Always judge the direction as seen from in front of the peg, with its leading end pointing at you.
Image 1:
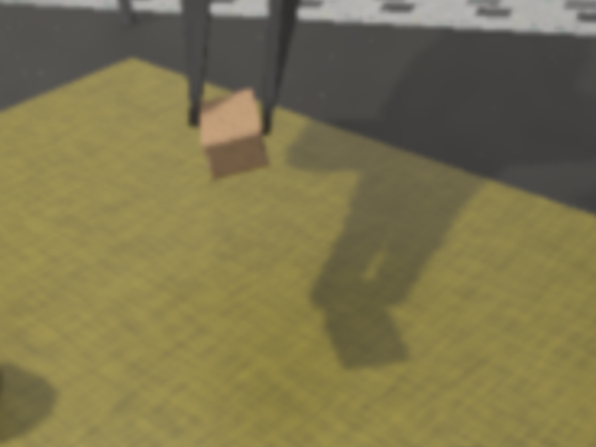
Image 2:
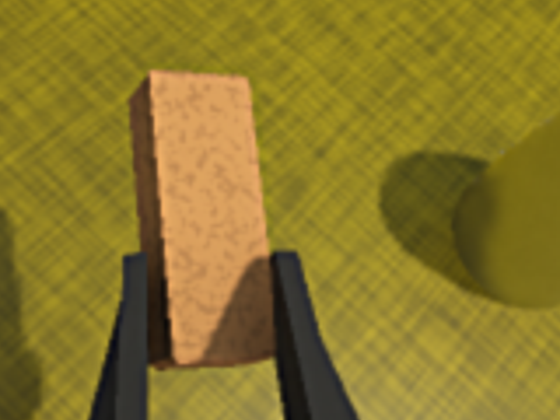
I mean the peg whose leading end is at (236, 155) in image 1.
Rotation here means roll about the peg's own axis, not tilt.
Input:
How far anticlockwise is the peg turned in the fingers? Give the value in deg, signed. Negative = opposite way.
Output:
19.6
